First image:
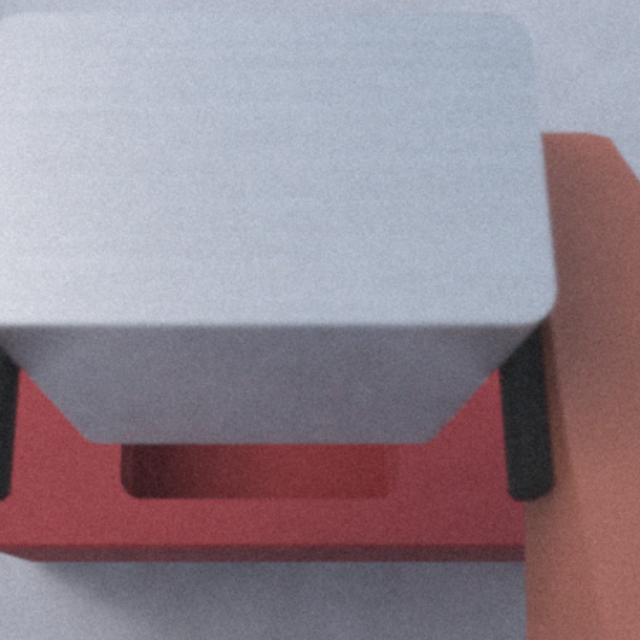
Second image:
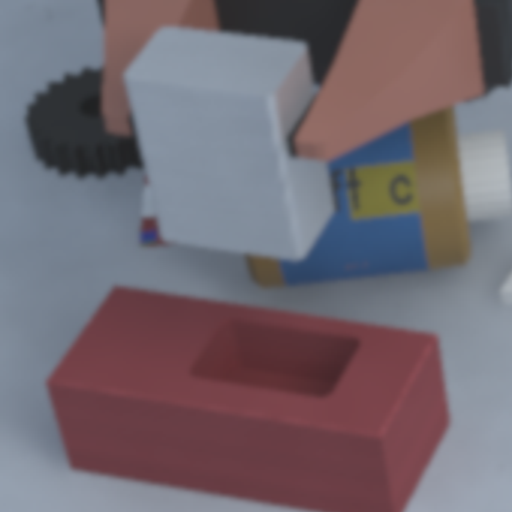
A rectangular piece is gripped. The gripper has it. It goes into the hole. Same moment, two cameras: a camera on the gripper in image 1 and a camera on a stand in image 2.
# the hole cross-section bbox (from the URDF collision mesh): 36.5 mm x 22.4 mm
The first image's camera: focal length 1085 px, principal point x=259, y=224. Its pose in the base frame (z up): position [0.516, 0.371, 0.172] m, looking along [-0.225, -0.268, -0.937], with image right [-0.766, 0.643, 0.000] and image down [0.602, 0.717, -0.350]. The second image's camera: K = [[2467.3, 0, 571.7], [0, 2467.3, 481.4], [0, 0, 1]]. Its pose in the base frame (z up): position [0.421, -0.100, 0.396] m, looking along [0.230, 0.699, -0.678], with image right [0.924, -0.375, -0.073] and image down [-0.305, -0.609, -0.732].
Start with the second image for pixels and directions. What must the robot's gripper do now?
It's lined up and straight, so push it straight in.

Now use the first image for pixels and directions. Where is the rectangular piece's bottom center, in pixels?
x=259, y=336

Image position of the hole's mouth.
x=260, y=412

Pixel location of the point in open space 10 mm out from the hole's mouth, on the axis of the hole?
x=260, y=397

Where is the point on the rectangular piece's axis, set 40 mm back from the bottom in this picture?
x=259, y=178

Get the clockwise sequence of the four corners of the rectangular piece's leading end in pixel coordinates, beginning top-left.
x=88, y=237, x=430, y=237, x=443, y=443, x=75, y=443

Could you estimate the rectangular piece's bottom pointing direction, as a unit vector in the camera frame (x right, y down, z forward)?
[0.00, 0.35, 0.94]

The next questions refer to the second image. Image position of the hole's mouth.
x=274, y=357

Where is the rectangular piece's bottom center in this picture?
x=248, y=222

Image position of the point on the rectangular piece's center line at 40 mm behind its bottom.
x=217, y=72

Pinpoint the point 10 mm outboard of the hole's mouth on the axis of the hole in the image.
x=268, y=324

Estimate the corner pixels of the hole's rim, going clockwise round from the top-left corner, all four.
x=223, y=317, x=364, y=338, x=328, y=399, x=185, y=375

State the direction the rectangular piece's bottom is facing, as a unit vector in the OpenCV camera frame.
[0.07, 0.73, 0.68]

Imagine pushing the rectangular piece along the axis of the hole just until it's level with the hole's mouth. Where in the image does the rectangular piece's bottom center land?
x=275, y=357

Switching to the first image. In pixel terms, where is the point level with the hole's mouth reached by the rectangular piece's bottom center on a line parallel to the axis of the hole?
x=259, y=412
